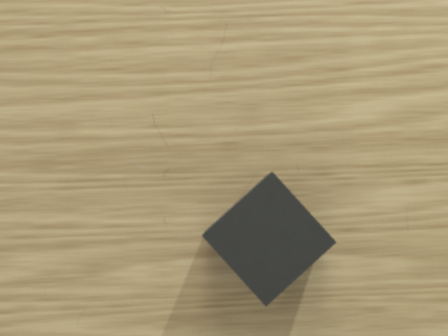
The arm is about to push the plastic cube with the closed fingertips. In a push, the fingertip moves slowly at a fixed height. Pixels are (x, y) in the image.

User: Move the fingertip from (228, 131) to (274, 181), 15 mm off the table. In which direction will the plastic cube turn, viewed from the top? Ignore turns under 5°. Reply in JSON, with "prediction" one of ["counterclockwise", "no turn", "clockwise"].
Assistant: {"prediction": "clockwise"}
